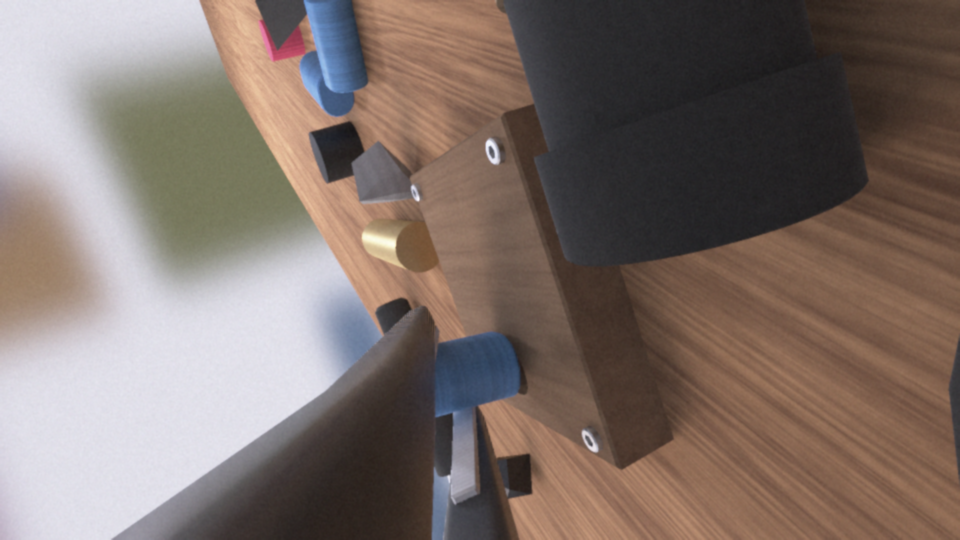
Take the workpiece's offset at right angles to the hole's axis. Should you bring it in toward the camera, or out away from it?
Out away from it

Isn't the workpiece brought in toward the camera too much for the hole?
Yes

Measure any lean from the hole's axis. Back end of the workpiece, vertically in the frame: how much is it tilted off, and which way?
11°, up

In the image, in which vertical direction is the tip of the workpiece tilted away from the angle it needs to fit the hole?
Down

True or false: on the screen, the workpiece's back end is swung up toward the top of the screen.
True

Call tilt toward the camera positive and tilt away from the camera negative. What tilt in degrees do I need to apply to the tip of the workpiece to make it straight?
+4°

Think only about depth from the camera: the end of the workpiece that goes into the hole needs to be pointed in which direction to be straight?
Toward the camera

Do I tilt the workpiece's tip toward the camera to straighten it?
Yes.

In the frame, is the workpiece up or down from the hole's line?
It's up from the line in the frame.

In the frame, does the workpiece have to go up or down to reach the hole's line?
It has to go down in the frame.
